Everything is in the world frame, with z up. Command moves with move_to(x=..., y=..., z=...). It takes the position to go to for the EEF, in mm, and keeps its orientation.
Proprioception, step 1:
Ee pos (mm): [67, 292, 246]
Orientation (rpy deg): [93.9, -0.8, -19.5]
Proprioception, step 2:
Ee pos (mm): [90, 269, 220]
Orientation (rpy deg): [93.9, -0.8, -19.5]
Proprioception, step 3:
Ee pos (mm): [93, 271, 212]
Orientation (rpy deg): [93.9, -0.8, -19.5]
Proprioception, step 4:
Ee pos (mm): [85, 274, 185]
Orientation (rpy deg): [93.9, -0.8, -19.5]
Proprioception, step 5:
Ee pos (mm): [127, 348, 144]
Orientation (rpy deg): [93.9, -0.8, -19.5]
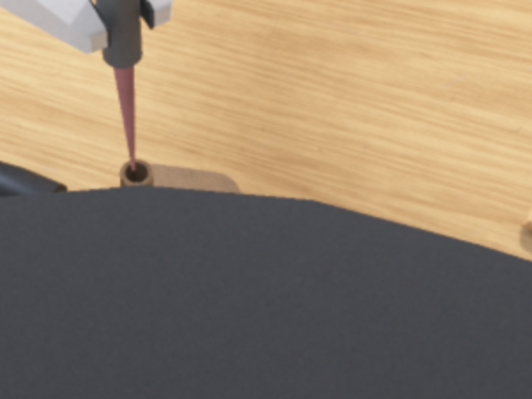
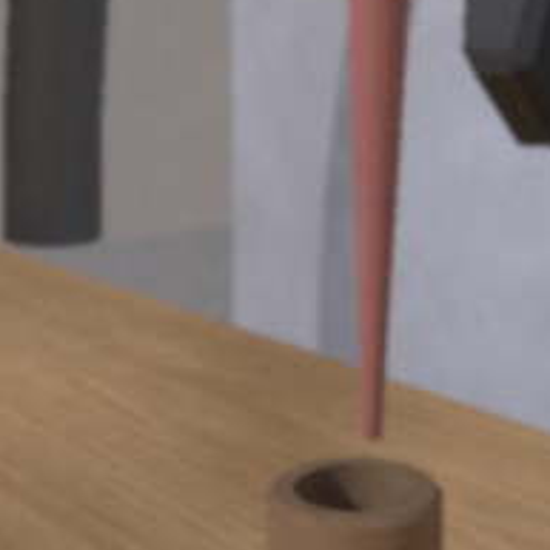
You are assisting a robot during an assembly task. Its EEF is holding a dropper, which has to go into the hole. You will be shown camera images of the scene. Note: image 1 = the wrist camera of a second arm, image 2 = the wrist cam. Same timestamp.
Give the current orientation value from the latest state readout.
[93.9, -0.8, -19.5]

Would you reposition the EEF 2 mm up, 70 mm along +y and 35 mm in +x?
move_to(x=162, y=418, z=146)

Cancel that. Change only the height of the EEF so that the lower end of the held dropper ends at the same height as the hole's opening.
move_to(x=127, y=348, z=141)
